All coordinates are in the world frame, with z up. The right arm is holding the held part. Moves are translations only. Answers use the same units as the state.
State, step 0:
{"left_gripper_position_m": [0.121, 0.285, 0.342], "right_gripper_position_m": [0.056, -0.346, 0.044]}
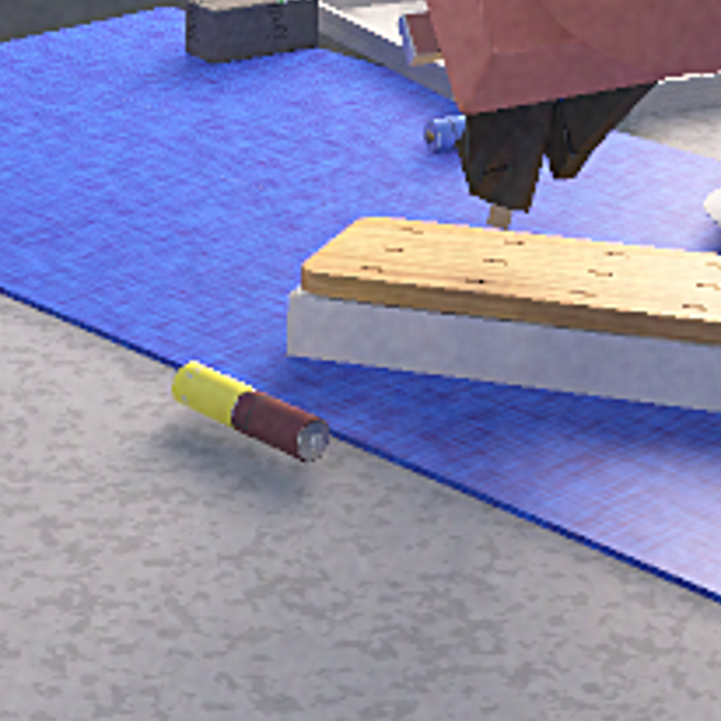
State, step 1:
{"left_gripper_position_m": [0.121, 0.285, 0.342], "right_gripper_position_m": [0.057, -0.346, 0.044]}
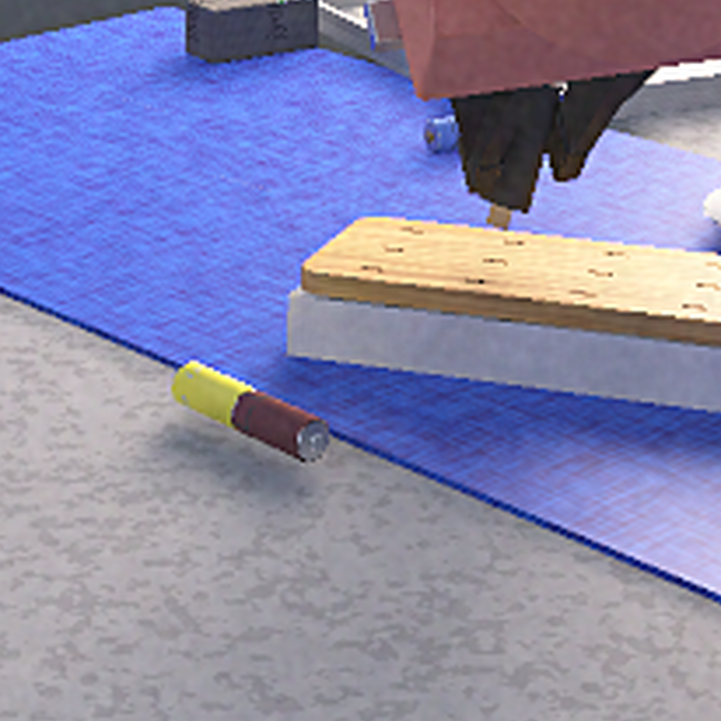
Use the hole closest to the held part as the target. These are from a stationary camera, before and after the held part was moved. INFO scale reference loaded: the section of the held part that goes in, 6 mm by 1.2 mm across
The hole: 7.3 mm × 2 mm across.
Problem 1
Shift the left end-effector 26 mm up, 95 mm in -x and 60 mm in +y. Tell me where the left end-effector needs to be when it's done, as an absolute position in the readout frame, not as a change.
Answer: [0.026, 0.345, 0.368]

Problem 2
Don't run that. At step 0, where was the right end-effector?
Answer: [0.056, -0.346, 0.044]
